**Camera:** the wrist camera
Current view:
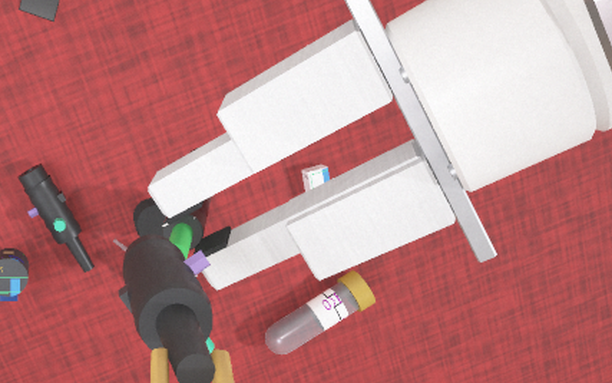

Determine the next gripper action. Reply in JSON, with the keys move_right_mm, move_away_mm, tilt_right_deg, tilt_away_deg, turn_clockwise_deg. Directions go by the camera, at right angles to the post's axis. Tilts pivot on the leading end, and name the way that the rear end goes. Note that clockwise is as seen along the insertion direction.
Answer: {"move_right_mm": 7.7, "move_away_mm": -2.6, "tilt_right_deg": -13, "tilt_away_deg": 13, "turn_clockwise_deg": 0}
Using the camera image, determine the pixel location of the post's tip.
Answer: (176, 254)
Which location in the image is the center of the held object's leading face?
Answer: (151, 261)
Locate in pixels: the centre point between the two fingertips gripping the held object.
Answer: (189, 358)
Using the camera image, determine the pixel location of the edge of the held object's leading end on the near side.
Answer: (158, 234)
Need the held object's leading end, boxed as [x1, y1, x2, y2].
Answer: [123, 234, 178, 287]
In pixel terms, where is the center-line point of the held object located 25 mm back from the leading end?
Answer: (160, 284)
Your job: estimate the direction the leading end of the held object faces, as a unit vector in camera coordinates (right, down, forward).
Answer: [-0.11, -0.30, 0.95]
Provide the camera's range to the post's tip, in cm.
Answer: 23.1 cm
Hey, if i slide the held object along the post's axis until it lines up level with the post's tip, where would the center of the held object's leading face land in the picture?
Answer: (153, 254)
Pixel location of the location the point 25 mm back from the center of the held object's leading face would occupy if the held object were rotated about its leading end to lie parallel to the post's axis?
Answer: (138, 295)
